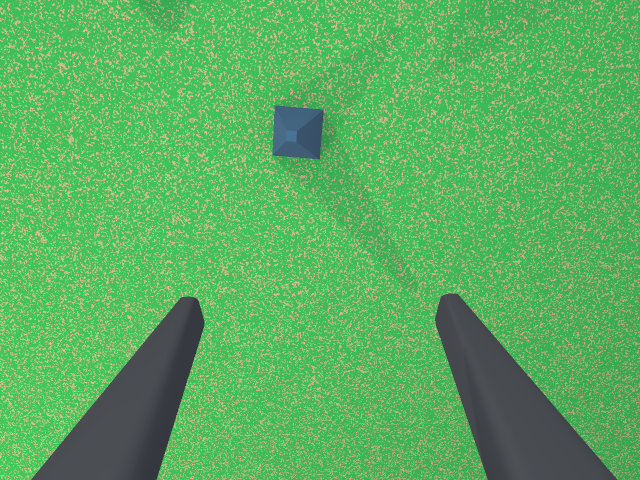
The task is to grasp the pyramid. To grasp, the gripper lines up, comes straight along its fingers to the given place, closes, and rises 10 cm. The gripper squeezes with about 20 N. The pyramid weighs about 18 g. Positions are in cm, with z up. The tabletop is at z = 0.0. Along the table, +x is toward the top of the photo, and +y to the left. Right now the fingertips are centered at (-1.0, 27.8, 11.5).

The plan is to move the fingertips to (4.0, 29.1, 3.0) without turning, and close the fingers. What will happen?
It's held firmly, and lifts cleanly.

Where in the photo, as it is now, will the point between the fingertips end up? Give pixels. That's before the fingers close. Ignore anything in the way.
(295, 155)

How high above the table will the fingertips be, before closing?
3.0 cm

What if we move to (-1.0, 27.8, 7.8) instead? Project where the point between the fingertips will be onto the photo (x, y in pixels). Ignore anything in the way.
(319, 271)
